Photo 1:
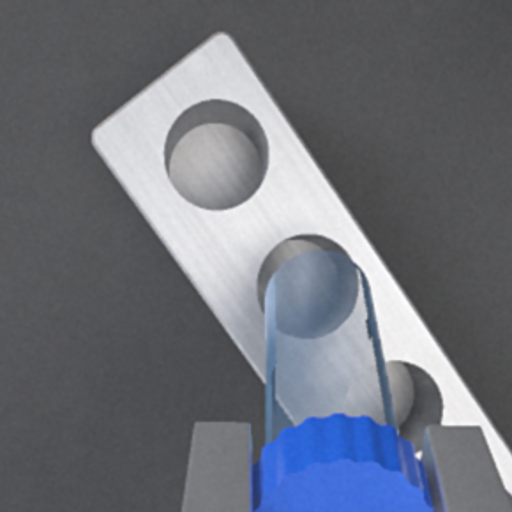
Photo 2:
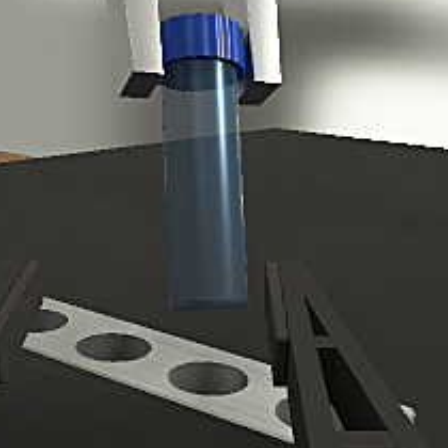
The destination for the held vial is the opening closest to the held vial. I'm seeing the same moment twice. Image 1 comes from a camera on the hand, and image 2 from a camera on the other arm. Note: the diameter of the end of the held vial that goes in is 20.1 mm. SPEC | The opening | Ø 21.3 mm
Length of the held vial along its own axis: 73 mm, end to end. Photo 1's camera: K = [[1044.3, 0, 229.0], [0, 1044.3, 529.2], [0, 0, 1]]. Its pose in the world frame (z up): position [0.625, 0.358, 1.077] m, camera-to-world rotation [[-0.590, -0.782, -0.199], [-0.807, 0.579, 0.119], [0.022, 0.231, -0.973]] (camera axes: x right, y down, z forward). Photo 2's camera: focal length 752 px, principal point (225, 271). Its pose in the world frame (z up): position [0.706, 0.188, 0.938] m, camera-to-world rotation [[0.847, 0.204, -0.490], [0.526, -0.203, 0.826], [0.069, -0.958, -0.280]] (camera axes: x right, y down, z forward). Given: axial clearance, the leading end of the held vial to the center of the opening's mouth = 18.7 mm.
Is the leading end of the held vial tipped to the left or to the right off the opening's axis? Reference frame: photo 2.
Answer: Right
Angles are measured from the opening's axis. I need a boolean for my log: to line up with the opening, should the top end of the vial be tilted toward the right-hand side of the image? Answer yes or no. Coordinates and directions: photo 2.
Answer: yes
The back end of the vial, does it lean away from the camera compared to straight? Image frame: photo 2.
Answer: Yes
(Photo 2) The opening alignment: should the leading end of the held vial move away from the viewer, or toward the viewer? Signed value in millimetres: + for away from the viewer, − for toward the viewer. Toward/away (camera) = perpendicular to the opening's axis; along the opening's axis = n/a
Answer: -2
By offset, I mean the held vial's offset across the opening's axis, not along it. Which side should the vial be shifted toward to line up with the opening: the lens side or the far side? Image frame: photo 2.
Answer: the lens side
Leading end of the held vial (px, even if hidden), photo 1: (318, 298)
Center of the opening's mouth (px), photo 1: (307, 286)
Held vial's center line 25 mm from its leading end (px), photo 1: (324, 362)
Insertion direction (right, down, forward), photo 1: [-0.02, -0.23, 0.97]
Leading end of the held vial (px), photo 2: (209, 307)
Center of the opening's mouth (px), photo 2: (208, 377)
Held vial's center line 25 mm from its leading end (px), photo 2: (204, 211)
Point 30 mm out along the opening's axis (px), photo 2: (215, 267)
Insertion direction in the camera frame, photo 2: [-0.07, 0.96, 0.28]
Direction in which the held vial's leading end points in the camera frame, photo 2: [0.05, 0.99, -0.13]
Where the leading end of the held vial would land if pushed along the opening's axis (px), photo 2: (204, 374)
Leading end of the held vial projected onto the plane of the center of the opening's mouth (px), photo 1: (308, 297)
